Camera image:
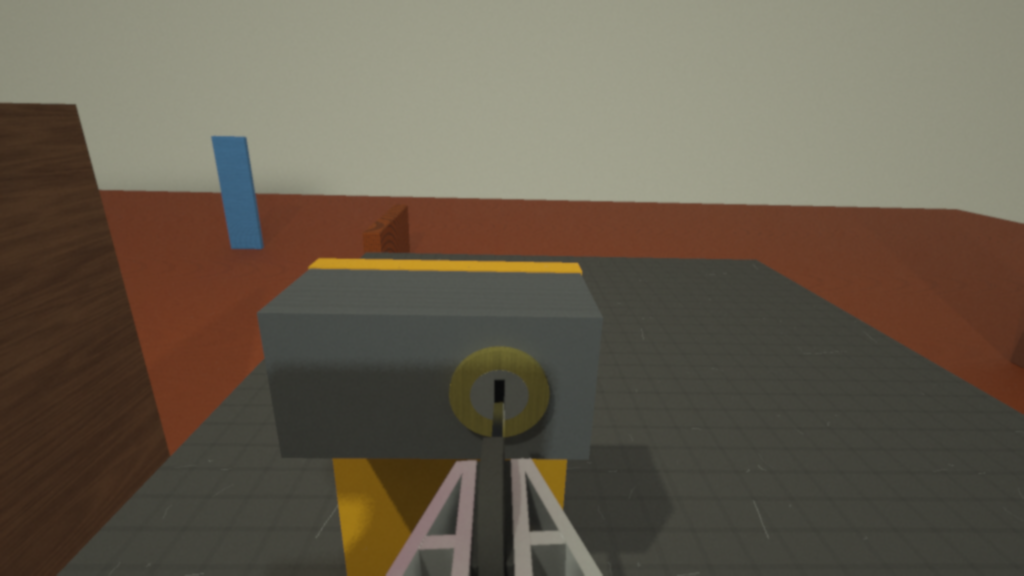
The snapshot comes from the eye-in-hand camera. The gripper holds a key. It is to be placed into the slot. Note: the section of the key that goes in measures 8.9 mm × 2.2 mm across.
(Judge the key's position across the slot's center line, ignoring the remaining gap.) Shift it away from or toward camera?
Away

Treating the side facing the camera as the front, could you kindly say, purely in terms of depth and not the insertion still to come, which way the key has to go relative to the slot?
Toward the back

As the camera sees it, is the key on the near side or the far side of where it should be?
the near side

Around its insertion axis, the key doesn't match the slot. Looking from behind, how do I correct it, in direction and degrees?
Clockwise by 3°

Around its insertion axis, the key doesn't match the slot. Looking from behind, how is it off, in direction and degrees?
Counter-clockwise by 3°

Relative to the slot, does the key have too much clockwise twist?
No.

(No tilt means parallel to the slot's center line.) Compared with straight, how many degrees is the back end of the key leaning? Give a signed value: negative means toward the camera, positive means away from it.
-10°
